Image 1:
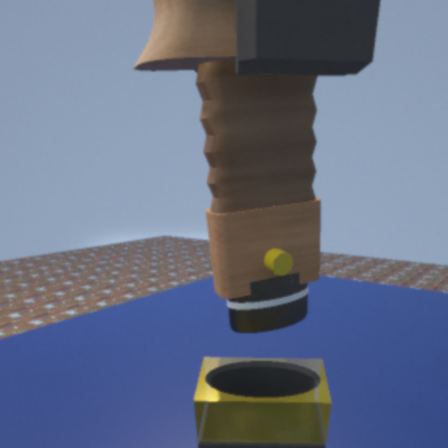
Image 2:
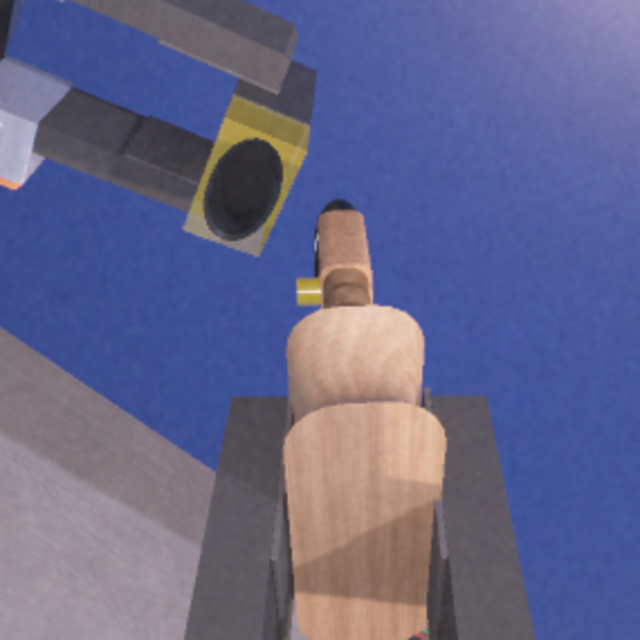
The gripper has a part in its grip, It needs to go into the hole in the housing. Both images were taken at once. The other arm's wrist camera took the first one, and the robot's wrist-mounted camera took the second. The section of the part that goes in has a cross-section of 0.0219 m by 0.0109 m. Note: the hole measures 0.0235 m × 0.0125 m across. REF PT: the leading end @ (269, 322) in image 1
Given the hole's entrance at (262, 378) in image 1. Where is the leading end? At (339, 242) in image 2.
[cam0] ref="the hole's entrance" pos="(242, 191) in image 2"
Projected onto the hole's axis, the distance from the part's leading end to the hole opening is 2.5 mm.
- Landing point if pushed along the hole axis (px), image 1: (269, 330)
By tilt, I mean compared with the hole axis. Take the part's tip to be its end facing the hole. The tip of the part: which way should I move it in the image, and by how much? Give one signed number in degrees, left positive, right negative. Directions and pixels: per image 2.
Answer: -3°
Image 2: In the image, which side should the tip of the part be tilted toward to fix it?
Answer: Right
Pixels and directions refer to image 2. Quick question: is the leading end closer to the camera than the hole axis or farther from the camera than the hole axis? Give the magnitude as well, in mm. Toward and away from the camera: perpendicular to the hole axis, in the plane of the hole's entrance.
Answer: Farther, 7.3 mm
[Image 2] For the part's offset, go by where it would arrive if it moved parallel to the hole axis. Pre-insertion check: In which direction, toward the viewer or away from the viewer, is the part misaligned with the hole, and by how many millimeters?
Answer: Away from the viewer, 7.3 mm
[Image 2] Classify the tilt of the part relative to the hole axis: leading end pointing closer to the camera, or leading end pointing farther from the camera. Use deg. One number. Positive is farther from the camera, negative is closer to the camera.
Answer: 3
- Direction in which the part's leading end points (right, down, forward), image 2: [-0.08, -0.53, 0.84]
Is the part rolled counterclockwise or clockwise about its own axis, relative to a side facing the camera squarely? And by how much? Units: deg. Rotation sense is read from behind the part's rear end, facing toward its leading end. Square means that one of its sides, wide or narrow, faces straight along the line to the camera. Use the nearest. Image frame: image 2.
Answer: Clockwise, 3°
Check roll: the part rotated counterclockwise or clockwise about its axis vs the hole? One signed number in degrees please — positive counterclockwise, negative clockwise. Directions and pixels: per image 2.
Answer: 24
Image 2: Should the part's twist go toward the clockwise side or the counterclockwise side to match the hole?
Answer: clockwise
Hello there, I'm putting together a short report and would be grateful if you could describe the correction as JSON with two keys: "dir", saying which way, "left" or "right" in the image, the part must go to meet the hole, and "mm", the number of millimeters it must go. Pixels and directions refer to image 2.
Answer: {"dir": "left", "mm": 21.2}
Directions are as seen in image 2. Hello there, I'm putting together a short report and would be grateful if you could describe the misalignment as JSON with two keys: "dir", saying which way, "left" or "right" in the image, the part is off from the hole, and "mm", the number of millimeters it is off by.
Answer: {"dir": "right", "mm": 21.2}
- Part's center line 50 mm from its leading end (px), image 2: (354, 412)
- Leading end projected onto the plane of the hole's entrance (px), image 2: (339, 236)
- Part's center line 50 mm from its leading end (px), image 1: (259, 93)
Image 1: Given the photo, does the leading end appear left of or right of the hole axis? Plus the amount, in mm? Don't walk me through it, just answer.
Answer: Right, 1.5 mm
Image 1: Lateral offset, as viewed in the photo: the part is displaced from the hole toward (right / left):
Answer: Right
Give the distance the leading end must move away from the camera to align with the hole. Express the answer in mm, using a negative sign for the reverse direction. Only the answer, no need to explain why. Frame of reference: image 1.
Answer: -22.4
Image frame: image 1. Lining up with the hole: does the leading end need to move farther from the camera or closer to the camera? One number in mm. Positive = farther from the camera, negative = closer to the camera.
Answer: -22.4
